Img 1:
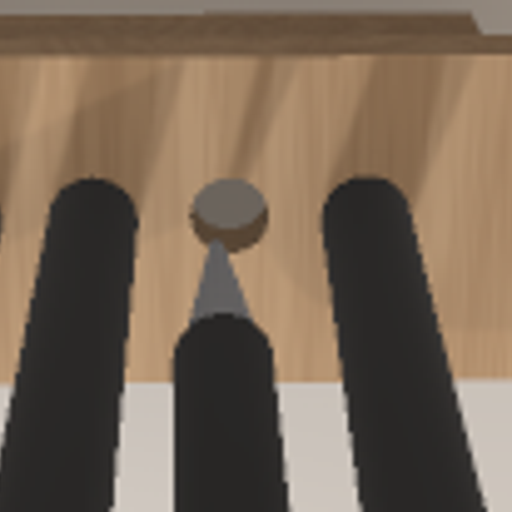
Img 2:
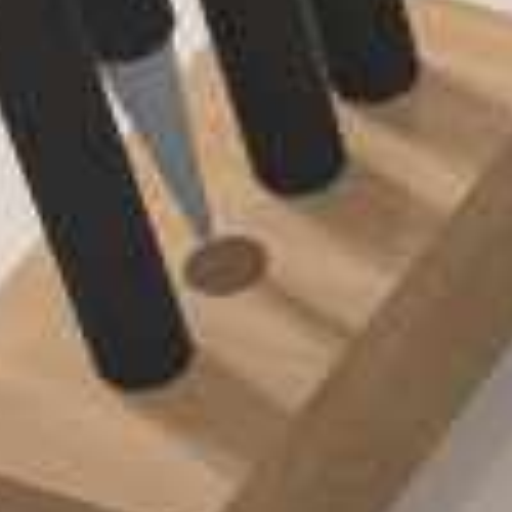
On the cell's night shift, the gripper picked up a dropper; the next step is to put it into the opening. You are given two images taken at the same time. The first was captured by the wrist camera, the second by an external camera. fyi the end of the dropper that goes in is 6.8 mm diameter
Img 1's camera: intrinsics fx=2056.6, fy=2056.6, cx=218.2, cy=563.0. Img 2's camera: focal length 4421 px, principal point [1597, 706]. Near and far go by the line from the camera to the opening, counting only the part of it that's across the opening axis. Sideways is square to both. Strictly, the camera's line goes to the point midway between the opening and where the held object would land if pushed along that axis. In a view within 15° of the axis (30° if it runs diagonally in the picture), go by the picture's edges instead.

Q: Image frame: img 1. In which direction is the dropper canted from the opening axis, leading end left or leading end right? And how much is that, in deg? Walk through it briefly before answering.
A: Leading end at [216, 246]
30 mm back along its center line: [224, 391]
If it were straight, that would be at [217, 380]
The difference has a component of 7.1 px right
At about 12.68 px/mm, that's 7.1 / 12.68 = 0.6 mm
Its tail end leans asin(0.6 / 30) = 1° that way, so its leading end points left
So: 1° left
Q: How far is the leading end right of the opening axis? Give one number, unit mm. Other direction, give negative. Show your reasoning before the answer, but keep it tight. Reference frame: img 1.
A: Leading end at [216, 246], opening at [229, 216]
Gap along the axis ≈ 1.6 mm
Pushed straight in, it lands at [216, 240]
Its miss has a component of 13.2 px left
Scale that way ≈ 10.88 px/mm
Offset = 13.2 / 10.88 = 1.2 mm
So: -1.2
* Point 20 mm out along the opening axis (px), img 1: [231, 297]
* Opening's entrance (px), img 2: [226, 265]
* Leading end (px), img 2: [205, 235]
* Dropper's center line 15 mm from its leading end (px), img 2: [156, 109]
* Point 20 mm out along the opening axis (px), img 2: [170, 95]
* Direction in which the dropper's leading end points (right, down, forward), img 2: [0.02, 0.62, 0.78]
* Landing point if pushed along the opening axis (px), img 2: [210, 249]
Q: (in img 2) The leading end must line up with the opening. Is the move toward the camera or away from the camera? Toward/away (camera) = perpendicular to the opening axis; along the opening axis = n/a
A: Toward
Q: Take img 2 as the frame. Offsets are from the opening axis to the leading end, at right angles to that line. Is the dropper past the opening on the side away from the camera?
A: Yes
